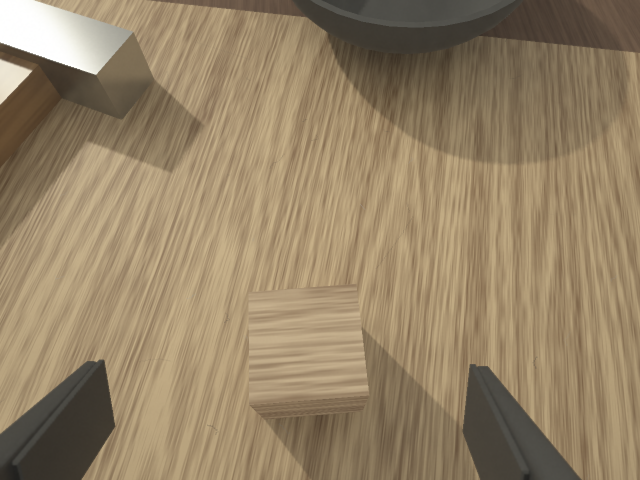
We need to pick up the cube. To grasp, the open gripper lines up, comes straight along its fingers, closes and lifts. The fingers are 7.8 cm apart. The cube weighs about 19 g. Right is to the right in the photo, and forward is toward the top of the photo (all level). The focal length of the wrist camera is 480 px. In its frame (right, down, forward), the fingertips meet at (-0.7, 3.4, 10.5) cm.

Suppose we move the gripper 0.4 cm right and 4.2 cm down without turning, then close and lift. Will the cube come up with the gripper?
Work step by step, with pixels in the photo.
Open fingertips: (182, 416) and (445, 420)
Their height above the table: 1.2 cm
Way in: clear.
The fingers overlap it by 0.7 cm from their tips.
Width at the pads: 3.1 cm
Once gripped, the pads press on it head-on.
Weight: about 19 g
Center of mass: (308, 354)
The pads can hold that.
Answer: Yes

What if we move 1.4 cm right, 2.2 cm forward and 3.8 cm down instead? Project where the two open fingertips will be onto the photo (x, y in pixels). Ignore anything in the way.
(220, 340) and (471, 343)

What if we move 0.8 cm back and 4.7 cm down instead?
(169, 446) and (429, 450)

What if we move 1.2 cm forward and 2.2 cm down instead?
(153, 362) and (441, 366)

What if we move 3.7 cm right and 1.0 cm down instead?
(281, 399) and (614, 404)

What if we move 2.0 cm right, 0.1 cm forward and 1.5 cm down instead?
(215, 400) and (531, 405)
